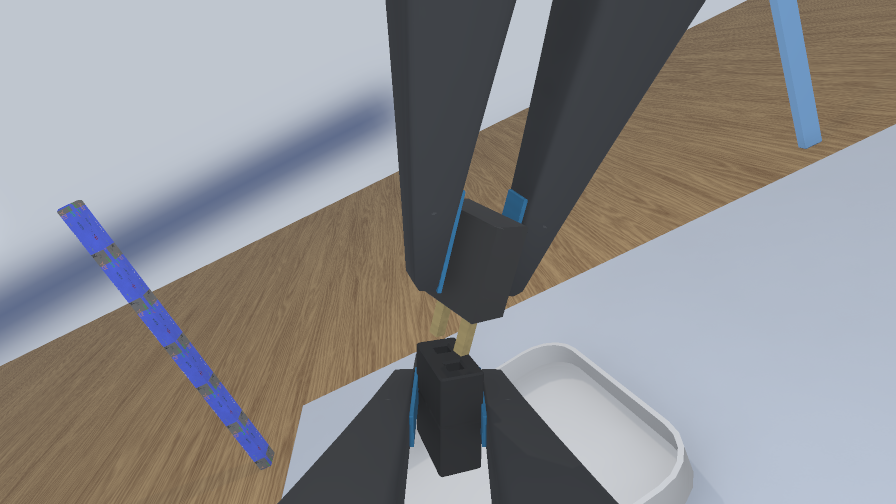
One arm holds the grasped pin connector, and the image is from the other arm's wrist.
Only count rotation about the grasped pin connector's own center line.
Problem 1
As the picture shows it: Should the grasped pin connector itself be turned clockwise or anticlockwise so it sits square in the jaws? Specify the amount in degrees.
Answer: 22.5° clockwise
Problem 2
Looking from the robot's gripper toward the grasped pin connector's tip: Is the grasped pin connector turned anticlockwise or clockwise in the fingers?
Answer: anticlockwise
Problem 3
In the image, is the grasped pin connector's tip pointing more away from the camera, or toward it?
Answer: away
